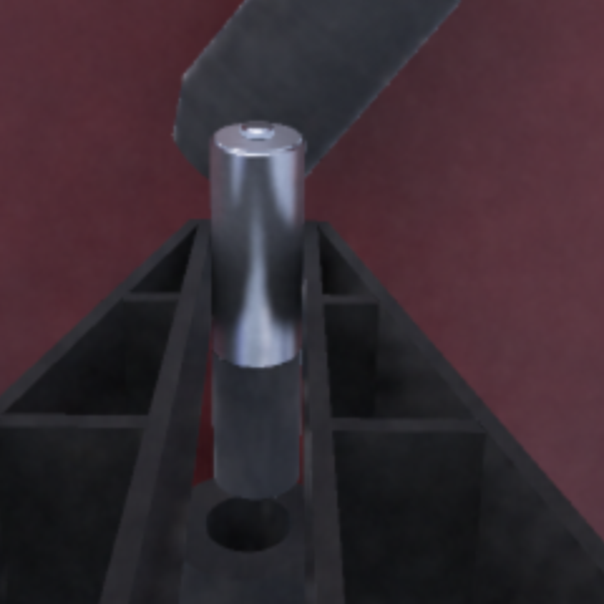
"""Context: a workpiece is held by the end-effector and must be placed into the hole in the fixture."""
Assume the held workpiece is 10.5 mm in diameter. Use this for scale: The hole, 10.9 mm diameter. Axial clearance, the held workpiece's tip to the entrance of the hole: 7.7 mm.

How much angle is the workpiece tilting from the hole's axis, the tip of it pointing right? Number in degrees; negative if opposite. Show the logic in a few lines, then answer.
Tip at [256, 474]
30 mm back along its center line: [257, 252]
If it were straight, that would be at [257, 252]
The difference has a component of 0.0 px right
At about 8.78 px/mm, that's 0.0 / 8.78 = 0.0 mm
Its tail end leans asin(0.0 / 30) = 0° that way
=> 0
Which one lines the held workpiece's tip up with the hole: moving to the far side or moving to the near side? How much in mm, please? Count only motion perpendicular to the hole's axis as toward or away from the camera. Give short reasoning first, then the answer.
Tip at [256, 474], hole at [248, 522]
Gap along the axis ≈ 7.7 mm
Pushed straight in, it lands at [256, 527]
Its miss has a component of 4.6 px to the near side
Scale that way ≈ 5.23 px/mm
Offset = 4.6 / 5.23 = 0.9 mm
=> far side, 0.9 mm
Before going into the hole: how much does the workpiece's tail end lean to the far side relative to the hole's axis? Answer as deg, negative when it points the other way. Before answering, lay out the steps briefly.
If it were straight, the workpiece would be seen about 54° from end-on
It's seen about 54° from end-on
Its tail end leans 54 - 54 = 0°
=> 0
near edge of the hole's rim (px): [248, 552]
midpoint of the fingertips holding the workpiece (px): [258, 259]
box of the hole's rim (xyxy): [205, 495, 291, 551]
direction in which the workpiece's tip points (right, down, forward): [-0.01, 0.95, 0.32]
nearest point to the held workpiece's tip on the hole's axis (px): [248, 470]
